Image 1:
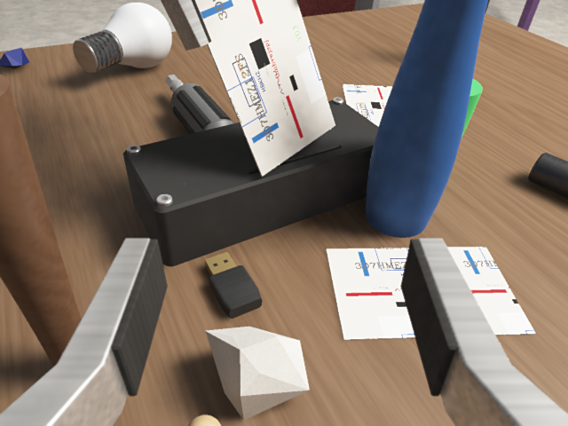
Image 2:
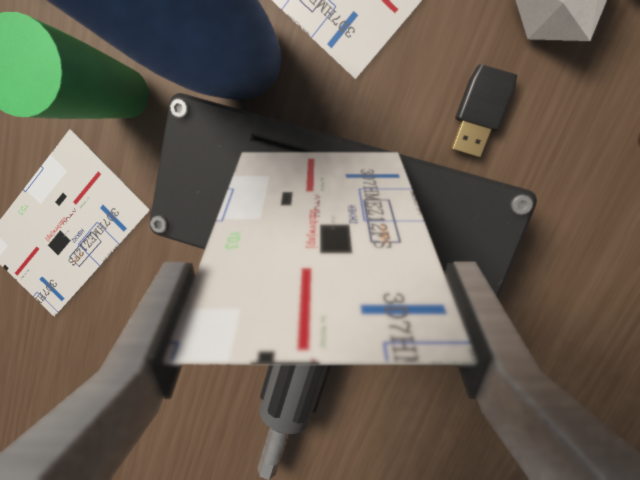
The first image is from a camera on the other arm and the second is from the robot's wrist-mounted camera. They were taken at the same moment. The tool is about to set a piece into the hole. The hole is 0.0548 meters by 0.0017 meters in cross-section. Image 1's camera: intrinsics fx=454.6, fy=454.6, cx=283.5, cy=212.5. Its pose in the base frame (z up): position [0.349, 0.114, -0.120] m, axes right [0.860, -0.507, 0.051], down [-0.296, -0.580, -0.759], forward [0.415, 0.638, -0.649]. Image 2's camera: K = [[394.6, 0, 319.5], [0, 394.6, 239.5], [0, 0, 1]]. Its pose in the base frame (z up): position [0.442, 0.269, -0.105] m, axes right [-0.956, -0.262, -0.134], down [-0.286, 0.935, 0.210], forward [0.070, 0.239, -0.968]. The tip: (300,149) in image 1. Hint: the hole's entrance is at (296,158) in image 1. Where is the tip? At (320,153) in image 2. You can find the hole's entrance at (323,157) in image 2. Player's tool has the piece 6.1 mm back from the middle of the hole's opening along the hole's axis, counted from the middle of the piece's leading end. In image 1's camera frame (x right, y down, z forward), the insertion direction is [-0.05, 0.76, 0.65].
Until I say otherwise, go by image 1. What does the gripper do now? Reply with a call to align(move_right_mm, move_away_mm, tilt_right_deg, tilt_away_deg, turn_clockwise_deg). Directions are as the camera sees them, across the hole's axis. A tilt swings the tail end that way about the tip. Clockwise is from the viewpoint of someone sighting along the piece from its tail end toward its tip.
align(-1.4, 0.5, 23, -11, 14)
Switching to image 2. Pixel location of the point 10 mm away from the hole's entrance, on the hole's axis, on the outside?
(319,157)
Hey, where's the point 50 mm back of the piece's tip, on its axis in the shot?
(320,239)
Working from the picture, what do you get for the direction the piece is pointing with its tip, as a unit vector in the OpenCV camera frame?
[0.00, -0.60, 0.80]
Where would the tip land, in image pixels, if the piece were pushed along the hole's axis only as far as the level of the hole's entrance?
(322,153)
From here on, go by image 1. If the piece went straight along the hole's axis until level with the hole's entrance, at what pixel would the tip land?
(299,159)
